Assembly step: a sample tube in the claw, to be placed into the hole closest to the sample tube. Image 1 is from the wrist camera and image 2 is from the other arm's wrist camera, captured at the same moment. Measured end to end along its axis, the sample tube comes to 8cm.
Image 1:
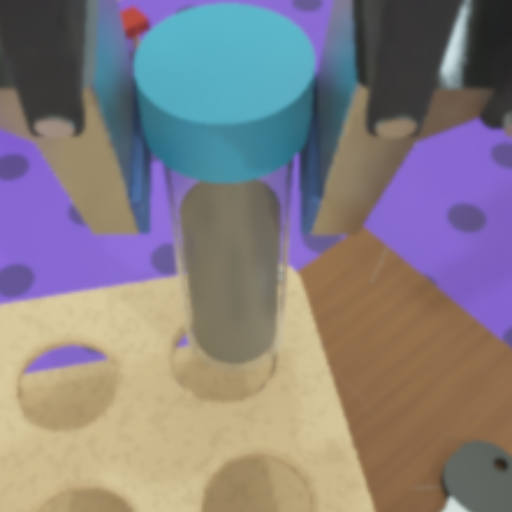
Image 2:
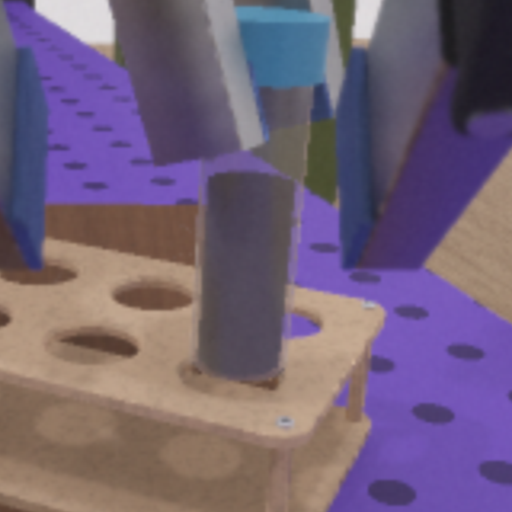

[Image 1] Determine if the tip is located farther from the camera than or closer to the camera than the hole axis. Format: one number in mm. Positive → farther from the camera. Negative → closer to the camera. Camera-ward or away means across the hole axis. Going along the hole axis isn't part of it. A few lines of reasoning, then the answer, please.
Image 1: tip at [235, 331], hole at [222, 354]
Image 2: tip at [238, 364], hole at [230, 373]
Let g be the gap along the axis, d the offset away from image 1's camera, and s the offset to the right in image 1
s ≈ 2.9 mm
In image 1 it looks 5.4 mm out along the axis: 0.51 g + 0.86 d - 0.01 s = 5.4
In image 2 it looks 2.2 mm out along the axis: 0.89 g - 0.23 d - 0.38 s = 2.2
Solving: g = 4.6 mm, d = 3.6 mm
Answer: 3.6
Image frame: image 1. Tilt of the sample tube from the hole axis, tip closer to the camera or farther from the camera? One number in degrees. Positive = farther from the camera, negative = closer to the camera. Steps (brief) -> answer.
Tip at [235, 331]
50 mm back along its center line: [229, 190]
If it were straight, that would be at [237, 186]
The difference has a component of 3.5 px closer to the camera
At about 4.04 px/mm, that's 3.5 / 4.04 = 0.9 mm
Its back end leans asin(0.9 / 50) = 1° that way, so its tip points farther from the camera
Answer: 1
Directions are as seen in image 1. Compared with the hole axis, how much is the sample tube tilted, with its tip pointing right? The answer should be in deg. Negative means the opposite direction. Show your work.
Tip at [235, 331]
50 mm back along its center line: [229, 190]
If it were straight, that would be at [237, 186]
The difference has a component of 8.5 px left
At about 5.44 px/mm, that's 8.5 / 5.44 = 1.6 mm
Its back end leans asin(1.6 / 50) = 2° that way, so its tip points right
Answer: 2
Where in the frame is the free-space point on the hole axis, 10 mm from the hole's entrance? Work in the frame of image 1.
[222, 332]
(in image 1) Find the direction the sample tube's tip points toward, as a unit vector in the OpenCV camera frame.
[0.03, 0.56, 0.83]
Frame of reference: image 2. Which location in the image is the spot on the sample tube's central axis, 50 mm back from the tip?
[253, 155]
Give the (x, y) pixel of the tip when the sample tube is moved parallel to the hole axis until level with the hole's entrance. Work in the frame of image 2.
[236, 381]
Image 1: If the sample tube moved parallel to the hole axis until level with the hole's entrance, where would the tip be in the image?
[234, 341]
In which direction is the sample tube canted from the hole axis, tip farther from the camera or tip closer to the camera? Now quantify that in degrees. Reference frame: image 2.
Closer, 2°
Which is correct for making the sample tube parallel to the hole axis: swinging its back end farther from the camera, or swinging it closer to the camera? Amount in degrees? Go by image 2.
Closer, 2°
